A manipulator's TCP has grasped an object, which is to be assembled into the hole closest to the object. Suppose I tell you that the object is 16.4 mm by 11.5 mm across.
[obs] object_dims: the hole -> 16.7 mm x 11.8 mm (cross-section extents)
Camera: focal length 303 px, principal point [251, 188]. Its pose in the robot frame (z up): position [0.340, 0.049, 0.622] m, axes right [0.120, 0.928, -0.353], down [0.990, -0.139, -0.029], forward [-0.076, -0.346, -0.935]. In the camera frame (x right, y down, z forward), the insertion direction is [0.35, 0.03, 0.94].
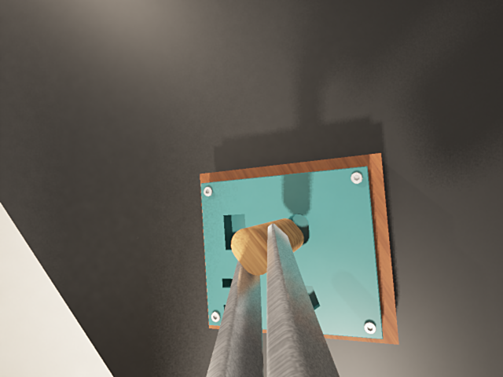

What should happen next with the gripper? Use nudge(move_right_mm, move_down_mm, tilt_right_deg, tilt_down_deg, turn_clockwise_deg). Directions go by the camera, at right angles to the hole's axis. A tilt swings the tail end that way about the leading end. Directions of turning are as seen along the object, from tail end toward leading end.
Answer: nudge(1.0, -0.5, 0, 0, 37)
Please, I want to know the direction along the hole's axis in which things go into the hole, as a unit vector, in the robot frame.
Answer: [0.00, 0.00, -1.00]
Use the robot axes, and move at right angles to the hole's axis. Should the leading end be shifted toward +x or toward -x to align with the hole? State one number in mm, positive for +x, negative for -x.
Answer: -0.3
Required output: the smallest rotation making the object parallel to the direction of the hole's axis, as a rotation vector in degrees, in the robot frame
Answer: [0, 0, 0]
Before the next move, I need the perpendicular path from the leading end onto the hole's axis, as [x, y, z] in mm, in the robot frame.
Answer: [-0.3, 1.0, 0.0]
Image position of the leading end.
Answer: [288, 234]
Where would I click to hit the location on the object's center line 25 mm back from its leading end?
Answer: [273, 241]
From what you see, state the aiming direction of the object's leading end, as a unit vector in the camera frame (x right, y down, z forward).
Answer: [0.35, 0.03, 0.94]
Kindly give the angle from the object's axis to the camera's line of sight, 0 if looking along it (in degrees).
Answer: 15
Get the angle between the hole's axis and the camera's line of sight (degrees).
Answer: 13
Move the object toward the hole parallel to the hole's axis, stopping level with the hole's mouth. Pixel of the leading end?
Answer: [296, 230]
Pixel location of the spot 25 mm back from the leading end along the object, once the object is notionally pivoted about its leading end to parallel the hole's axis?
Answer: [273, 241]
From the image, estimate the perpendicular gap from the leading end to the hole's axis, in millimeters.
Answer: 1.1
